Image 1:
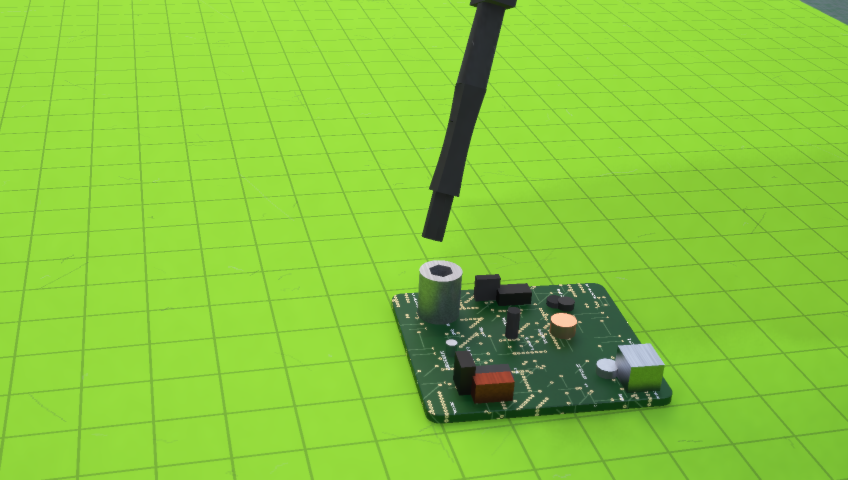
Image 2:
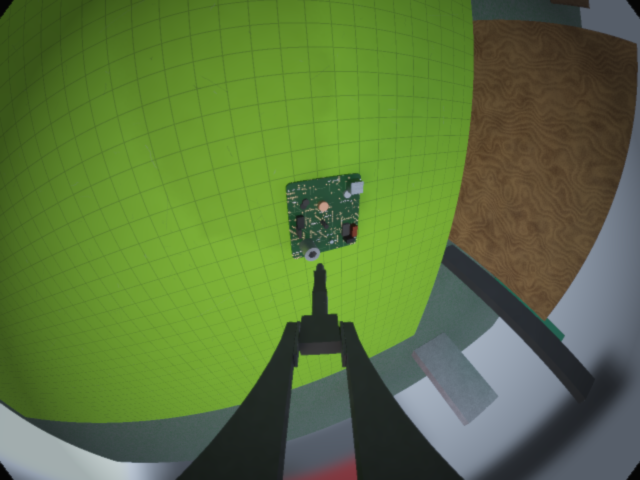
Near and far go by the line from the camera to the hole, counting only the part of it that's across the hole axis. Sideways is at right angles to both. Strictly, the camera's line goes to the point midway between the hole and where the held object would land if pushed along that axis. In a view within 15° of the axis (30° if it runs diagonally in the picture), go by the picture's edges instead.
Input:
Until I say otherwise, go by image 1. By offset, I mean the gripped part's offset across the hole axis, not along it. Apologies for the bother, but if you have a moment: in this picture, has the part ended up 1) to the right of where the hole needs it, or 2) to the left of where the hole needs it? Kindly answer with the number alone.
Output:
2
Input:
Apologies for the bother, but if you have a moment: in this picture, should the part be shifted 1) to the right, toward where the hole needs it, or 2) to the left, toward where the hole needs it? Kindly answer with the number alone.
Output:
1
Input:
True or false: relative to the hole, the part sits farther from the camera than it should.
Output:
False
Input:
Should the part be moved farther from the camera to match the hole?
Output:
Yes
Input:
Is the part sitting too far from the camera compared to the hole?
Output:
No
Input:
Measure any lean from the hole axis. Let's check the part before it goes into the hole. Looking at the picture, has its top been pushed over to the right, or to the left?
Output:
Right
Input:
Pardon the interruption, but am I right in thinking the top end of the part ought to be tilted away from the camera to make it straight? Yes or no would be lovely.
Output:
No
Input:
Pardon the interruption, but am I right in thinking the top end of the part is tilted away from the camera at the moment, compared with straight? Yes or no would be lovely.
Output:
Yes
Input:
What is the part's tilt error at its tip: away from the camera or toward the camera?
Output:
The tip is off by 25° toward the camera.
